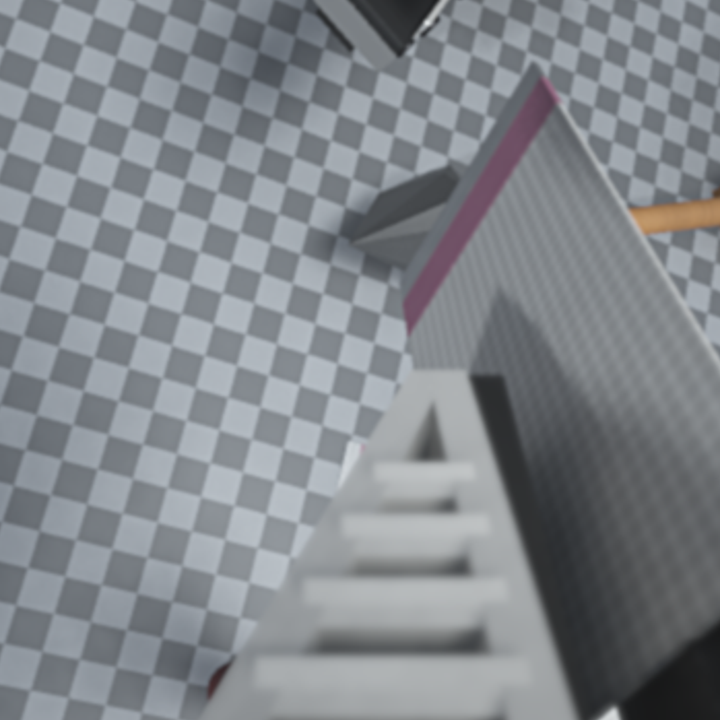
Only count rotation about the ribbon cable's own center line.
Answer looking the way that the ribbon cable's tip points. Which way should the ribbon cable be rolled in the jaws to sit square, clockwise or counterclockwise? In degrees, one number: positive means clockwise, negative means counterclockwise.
-25
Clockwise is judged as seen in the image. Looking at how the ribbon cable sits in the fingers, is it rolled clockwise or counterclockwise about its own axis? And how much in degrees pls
25° clockwise
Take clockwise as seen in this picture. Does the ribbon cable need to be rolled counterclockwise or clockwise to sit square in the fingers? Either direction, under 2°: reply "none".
Counterclockwise
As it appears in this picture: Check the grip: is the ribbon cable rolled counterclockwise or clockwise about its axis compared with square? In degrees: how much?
25° clockwise
